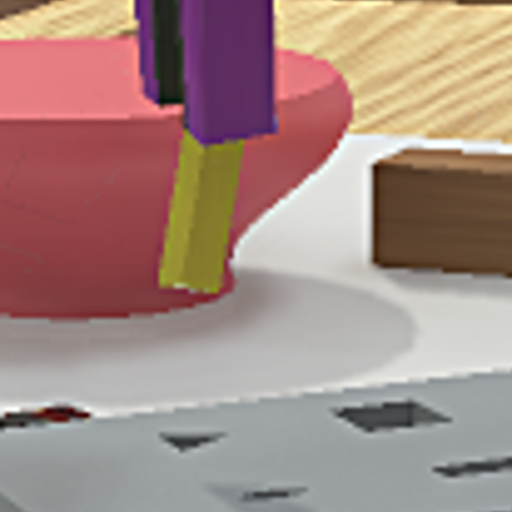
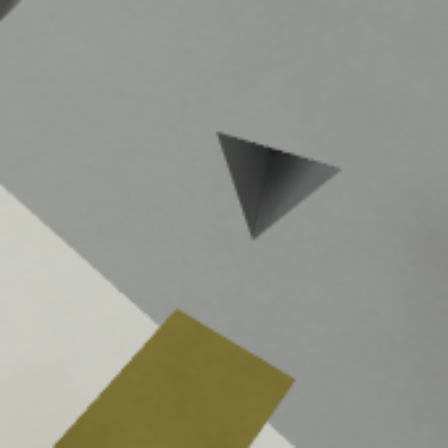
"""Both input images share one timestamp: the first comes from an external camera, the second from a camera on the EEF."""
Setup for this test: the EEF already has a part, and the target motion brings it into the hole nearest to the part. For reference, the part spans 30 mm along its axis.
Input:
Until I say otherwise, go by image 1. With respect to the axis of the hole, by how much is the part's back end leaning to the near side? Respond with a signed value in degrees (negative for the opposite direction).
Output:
-14.9
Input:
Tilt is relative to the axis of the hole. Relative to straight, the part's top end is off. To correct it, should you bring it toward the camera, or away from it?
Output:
toward
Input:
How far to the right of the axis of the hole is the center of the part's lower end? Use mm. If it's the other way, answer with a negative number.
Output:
-0.1
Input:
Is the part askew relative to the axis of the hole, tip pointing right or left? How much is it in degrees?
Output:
10.5° left
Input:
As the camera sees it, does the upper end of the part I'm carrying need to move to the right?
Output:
No
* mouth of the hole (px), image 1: [188, 440]
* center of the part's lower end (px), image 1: [185, 288]
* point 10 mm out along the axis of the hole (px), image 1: [187, 367]
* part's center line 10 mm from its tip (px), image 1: [198, 214]
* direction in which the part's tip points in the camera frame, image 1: [-0.16, 0.98, -0.15]
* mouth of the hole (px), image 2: [270, 180]
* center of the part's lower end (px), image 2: [225, 372]
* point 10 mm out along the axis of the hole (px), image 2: [252, 262]
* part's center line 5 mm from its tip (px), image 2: [187, 422]
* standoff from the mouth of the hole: 20.7 mm
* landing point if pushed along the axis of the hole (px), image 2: [267, 183]
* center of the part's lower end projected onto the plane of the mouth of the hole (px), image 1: [187, 439]
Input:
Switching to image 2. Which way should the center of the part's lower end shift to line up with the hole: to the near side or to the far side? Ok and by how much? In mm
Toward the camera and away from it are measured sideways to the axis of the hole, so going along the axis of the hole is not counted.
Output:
0.3 mm to the near side
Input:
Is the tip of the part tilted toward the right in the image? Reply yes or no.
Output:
yes
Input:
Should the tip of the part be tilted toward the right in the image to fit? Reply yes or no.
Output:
no
